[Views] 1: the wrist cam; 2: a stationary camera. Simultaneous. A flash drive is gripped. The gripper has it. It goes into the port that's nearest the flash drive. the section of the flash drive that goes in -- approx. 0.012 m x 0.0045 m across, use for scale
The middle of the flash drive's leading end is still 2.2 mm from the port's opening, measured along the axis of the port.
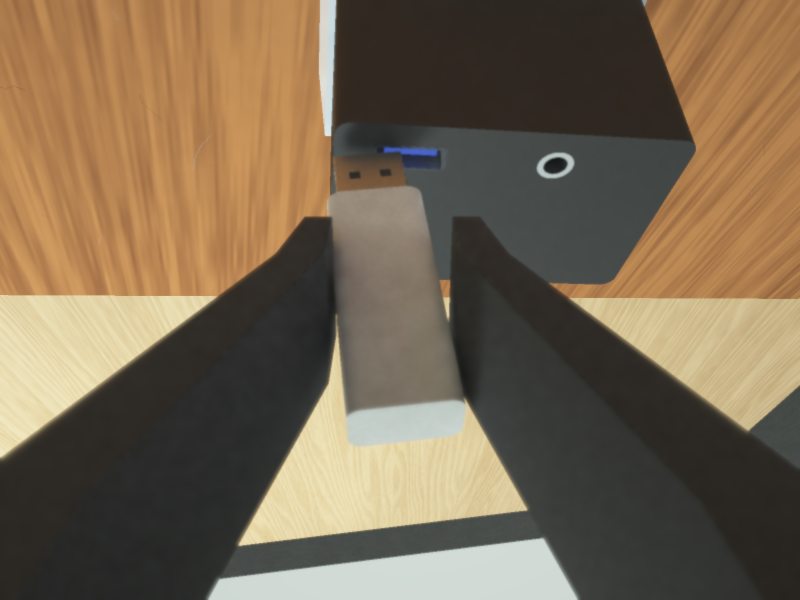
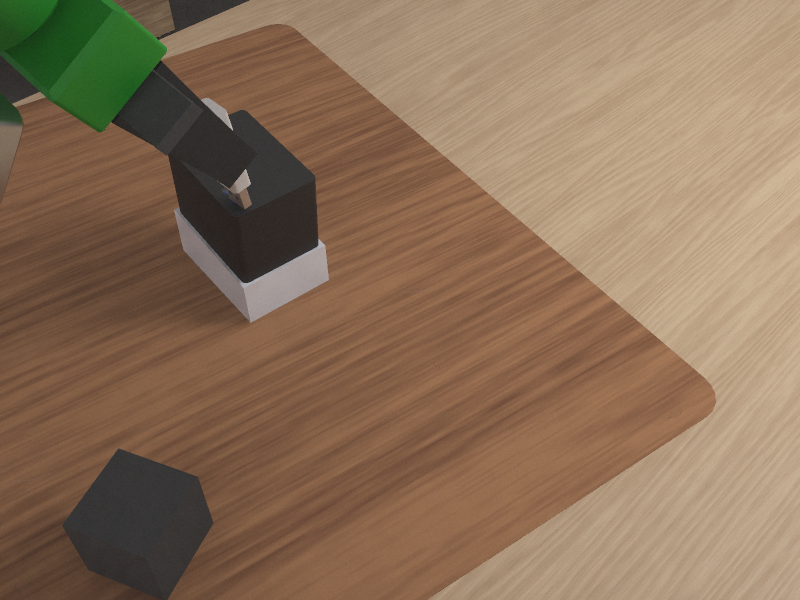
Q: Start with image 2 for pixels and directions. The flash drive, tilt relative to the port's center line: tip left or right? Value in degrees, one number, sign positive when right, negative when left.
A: 8

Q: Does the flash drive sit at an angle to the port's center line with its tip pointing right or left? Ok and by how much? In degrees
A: 8 degrees right

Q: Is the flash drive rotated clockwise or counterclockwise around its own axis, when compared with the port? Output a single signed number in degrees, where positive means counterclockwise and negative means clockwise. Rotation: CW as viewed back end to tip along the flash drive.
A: 6

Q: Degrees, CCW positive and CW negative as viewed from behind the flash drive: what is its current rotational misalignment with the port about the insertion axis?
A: 6°

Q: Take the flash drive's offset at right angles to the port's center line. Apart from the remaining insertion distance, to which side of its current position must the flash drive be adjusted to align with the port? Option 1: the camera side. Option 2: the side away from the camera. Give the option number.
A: 2

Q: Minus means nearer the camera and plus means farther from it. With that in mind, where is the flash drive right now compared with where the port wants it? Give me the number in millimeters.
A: -7.3 mm

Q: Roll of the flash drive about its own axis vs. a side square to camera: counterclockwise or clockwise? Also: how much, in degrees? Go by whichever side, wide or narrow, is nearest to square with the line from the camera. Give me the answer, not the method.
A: 24 degrees counterclockwise
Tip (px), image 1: (367, 163)
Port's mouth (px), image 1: (410, 158)
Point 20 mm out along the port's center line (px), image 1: (415, 245)
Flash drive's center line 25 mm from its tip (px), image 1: (382, 265)
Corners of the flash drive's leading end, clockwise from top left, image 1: (333, 155), (400, 150), (400, 170), (334, 175)
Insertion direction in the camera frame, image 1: [-0.04, -0.84, 0.54]
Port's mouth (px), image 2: (233, 195)
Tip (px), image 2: (240, 201)
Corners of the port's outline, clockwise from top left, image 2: (221, 189), (230, 185), (244, 200), (235, 204)
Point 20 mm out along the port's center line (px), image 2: (228, 162)
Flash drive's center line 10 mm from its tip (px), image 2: (235, 185)
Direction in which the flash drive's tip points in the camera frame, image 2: [0.11, 0.62, 0.78]
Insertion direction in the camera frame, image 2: [-0.04, 0.64, 0.77]
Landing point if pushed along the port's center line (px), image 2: (241, 204)
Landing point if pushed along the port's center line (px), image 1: (367, 153)

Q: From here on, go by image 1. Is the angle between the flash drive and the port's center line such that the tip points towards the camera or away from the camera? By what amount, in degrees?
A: 7 degrees away

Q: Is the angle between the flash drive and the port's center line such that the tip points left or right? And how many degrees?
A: 5 degrees left

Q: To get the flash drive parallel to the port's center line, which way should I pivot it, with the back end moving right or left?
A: Left
